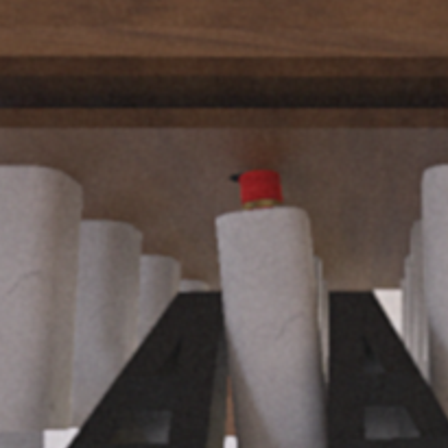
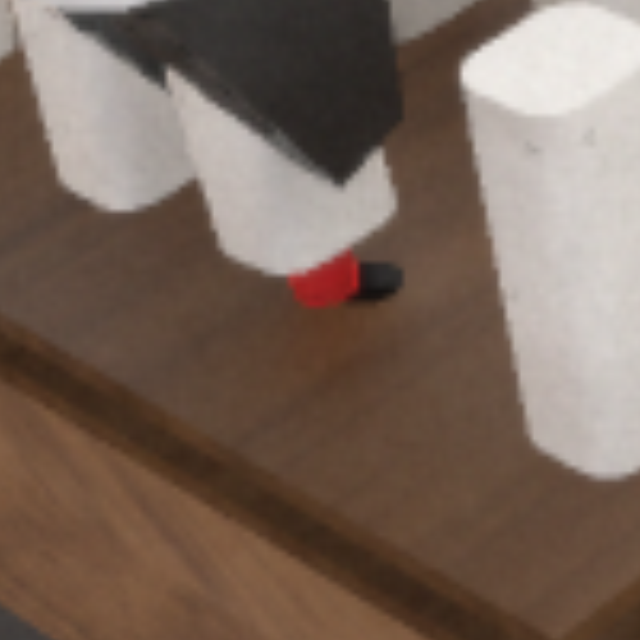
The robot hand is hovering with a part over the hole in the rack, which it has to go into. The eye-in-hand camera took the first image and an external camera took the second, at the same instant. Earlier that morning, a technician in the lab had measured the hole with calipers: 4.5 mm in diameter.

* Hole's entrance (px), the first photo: (250, 178)
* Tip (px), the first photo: (259, 176)
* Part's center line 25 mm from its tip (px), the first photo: (283, 419)
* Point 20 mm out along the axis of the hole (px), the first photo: (247, 367)
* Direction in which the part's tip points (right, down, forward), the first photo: [-0.12, -0.98, 0.17]
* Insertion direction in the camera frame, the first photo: [-0.02, -0.99, 0.17]
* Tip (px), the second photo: (328, 288)
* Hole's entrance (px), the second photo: (369, 282)
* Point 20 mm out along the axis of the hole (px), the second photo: (311, 18)
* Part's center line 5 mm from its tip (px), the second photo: (308, 222)
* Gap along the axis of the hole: 0.0 cm
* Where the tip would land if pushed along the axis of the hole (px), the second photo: (329, 293)
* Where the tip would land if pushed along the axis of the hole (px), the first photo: (259, 172)

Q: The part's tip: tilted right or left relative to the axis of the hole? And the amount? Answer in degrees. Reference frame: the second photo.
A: Right, 4°

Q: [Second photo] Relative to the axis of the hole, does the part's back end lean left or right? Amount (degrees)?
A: Left, 4°

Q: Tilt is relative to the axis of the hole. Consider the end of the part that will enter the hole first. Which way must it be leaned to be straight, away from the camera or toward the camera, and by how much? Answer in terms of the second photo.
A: Away from the camera, 5°

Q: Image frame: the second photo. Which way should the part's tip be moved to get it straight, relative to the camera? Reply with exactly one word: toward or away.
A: away

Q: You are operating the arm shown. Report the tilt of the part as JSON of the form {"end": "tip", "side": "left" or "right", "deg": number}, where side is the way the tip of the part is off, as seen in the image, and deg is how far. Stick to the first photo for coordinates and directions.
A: {"end": "tip", "side": "left", "deg": 6}

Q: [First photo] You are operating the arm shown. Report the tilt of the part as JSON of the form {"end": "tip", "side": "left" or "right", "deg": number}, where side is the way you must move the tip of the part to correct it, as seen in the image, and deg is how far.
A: {"end": "tip", "side": "right", "deg": 6}
